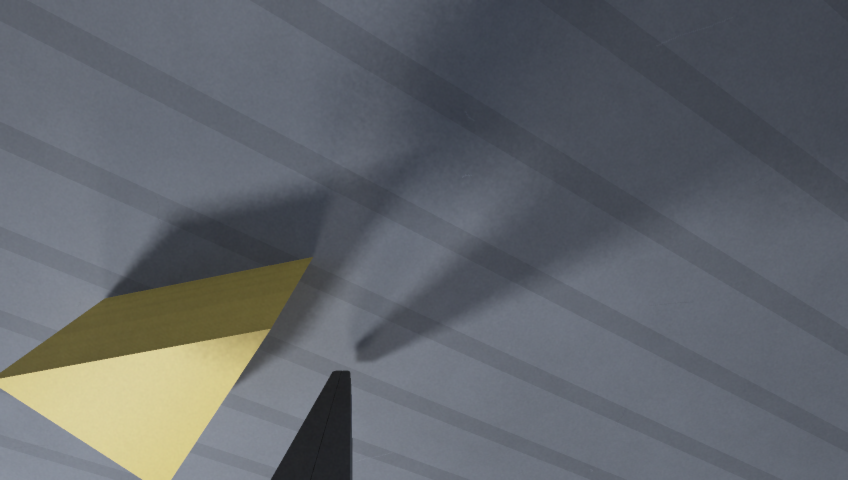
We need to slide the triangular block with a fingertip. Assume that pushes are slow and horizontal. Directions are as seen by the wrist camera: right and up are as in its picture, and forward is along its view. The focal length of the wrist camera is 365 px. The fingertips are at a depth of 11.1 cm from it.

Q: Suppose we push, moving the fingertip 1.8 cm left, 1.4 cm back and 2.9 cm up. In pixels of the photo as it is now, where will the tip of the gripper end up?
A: (262, 285)

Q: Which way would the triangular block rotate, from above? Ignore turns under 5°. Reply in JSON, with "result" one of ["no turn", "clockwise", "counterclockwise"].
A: {"result": "counterclockwise"}
